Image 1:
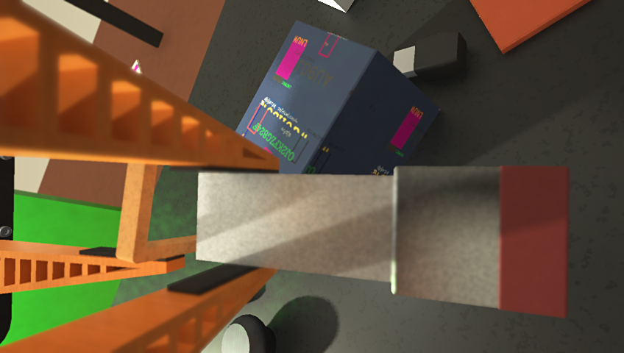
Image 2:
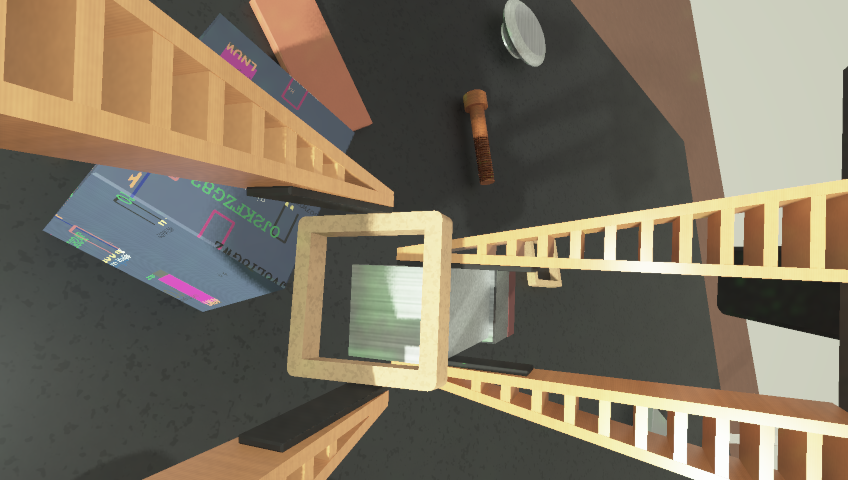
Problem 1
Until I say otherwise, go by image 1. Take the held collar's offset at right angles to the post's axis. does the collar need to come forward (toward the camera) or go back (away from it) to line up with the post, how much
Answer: back, 1.7 mm

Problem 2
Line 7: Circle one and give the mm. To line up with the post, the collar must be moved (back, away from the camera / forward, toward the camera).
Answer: Back, away from the camera, 1.7 mm

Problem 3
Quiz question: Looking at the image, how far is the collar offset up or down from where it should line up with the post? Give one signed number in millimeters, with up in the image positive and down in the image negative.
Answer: +4.4 mm

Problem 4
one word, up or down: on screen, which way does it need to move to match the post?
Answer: down

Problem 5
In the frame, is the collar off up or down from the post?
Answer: up

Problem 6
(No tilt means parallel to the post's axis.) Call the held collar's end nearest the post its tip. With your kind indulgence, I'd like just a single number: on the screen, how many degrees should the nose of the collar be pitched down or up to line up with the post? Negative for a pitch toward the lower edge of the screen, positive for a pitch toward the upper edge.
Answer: +5°

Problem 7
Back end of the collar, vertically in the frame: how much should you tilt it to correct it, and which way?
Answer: 5°, down
